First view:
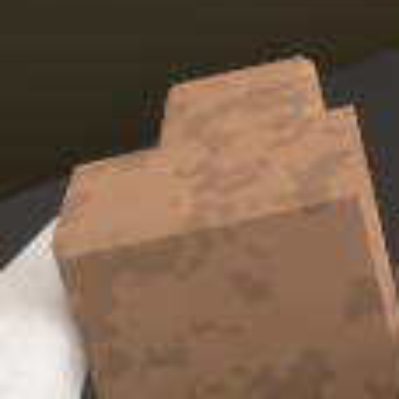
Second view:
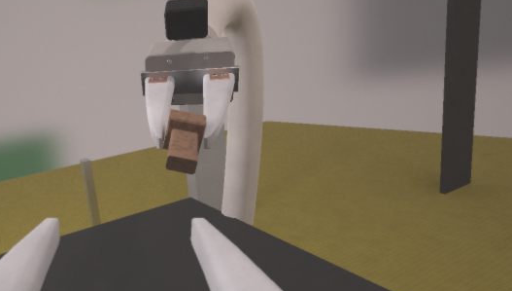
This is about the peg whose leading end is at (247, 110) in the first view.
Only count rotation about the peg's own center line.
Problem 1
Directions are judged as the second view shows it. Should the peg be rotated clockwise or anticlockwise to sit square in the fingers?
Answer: Anticlockwise

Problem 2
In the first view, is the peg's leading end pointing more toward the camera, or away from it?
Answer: Away

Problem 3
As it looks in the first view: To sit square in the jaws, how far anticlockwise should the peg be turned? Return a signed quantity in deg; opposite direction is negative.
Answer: -13
